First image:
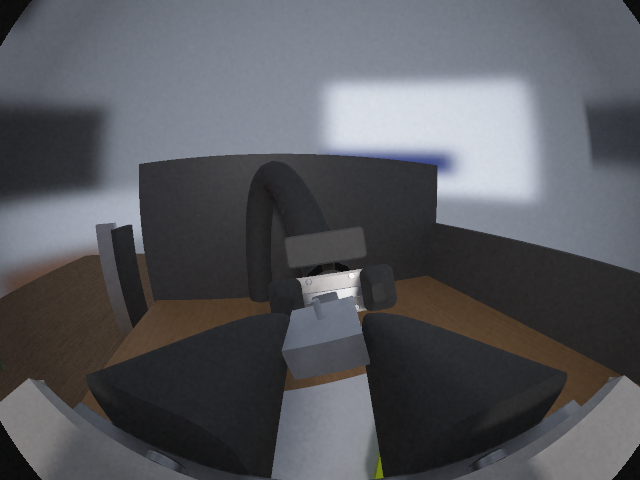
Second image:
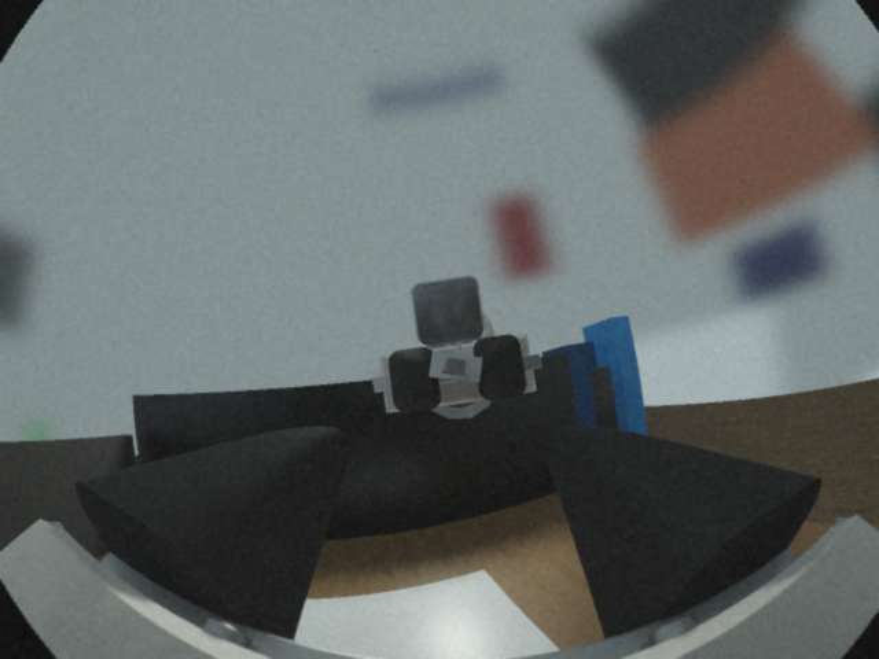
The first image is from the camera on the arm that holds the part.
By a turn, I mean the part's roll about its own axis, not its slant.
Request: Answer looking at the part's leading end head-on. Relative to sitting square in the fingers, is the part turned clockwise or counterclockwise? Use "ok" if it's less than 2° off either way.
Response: Clockwise

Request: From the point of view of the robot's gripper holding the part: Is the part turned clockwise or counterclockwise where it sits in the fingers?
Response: Counterclockwise

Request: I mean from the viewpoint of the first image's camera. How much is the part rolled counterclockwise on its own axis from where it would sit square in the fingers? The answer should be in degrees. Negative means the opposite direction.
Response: 15.9

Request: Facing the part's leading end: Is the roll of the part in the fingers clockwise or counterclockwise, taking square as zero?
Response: Clockwise
